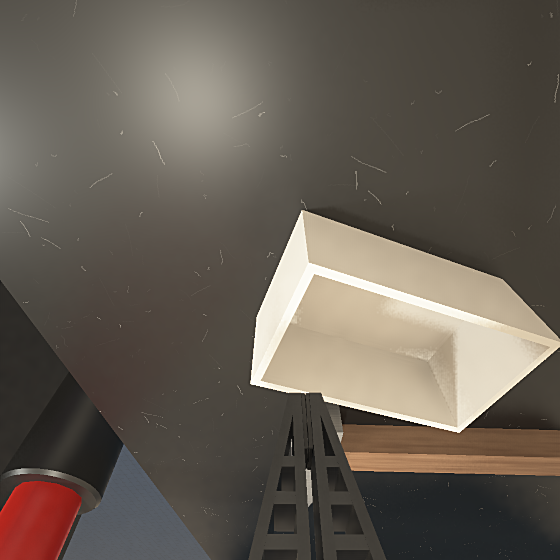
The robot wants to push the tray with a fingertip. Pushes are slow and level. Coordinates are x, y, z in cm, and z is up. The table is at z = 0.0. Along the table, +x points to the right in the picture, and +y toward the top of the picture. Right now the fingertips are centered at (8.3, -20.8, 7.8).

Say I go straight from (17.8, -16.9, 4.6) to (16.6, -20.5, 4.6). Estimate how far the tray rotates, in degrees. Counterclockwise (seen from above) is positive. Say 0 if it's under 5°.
-15
